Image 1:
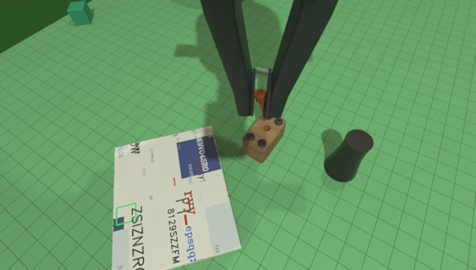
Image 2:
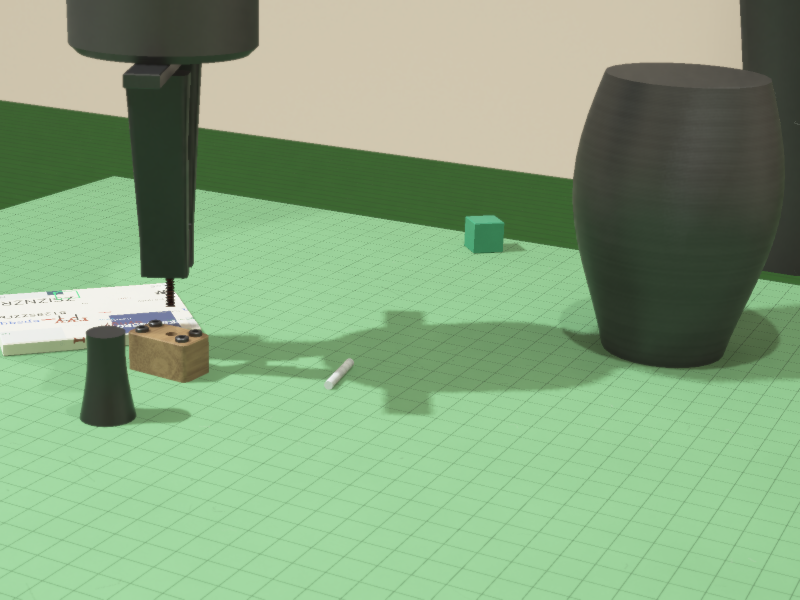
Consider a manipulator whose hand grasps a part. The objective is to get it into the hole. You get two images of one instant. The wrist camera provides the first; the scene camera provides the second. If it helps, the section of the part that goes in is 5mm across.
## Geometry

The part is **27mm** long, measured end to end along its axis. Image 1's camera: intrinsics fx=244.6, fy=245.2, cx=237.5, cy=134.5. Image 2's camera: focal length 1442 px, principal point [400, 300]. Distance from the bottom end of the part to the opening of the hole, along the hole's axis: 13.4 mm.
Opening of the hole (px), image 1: [266, 128]
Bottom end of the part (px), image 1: [267, 117]
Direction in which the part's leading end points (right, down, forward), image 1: [0.29, 0.51, 0.81]
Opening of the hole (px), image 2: [171, 334]
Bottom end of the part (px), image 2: [170, 306]
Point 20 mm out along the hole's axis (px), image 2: [170, 293]
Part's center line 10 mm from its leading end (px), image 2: [170, 285]
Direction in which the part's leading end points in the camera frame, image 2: [0.01, 1.00, 0.05]
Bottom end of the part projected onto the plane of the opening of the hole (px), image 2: [170, 333]
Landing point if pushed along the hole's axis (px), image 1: [266, 128]
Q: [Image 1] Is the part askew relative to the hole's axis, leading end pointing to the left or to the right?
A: Right
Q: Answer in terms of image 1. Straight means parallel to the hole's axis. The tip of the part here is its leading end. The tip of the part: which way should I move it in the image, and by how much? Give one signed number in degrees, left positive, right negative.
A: 15°
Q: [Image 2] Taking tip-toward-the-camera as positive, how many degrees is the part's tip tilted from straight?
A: 15 degrees
